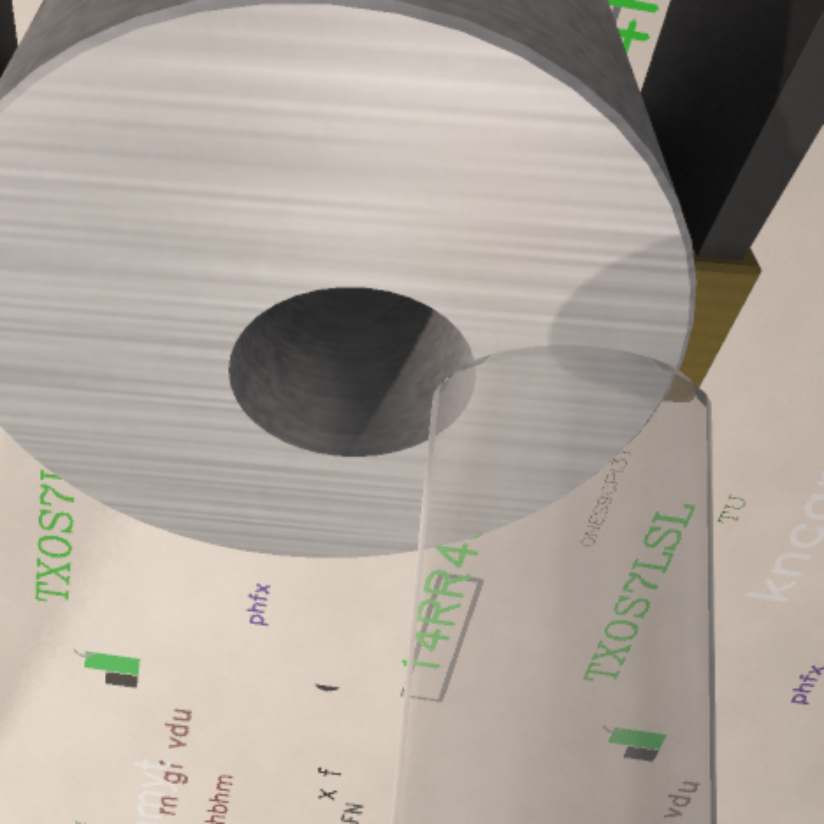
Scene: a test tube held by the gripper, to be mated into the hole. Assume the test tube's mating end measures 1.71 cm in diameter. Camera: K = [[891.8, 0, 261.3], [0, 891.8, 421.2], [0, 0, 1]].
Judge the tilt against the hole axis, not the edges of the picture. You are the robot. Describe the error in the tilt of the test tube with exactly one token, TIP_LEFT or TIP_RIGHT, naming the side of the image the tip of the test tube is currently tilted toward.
TIP_RIGHT
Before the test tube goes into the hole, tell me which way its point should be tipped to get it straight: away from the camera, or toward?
Away
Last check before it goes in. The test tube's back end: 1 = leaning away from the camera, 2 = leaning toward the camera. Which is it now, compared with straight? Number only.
1
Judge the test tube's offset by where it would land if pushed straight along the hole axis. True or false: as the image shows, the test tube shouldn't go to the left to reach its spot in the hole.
False
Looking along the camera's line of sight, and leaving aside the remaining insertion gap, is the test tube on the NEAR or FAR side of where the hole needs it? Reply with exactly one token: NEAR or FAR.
NEAR
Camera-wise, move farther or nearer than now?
Farther
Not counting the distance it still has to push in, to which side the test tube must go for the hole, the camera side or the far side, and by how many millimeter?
To the far side, 6.5 mm.
